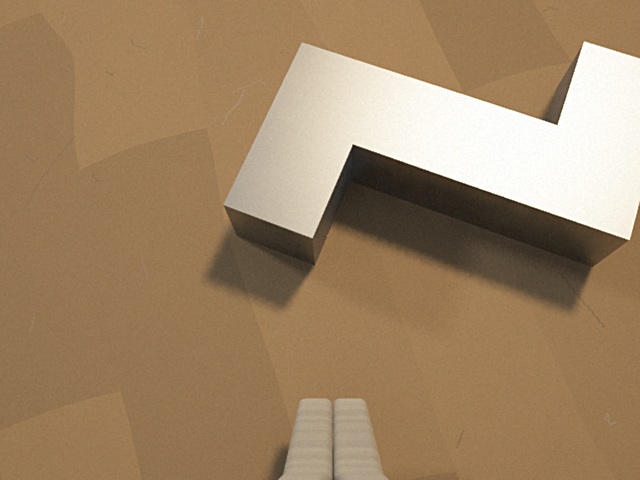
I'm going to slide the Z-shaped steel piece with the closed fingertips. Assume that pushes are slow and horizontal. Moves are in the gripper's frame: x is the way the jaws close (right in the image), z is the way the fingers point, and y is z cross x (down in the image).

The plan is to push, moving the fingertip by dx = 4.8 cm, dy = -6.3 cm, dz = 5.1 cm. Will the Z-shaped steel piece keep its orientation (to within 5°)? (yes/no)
no

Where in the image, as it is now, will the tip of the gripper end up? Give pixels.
(511, 115)

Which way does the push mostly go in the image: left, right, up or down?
up

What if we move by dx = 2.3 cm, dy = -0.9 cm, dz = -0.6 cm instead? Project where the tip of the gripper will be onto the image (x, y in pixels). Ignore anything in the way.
(443, 420)

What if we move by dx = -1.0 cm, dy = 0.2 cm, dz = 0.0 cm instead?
(288, 448)

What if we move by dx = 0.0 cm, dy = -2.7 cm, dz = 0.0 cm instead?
(331, 331)
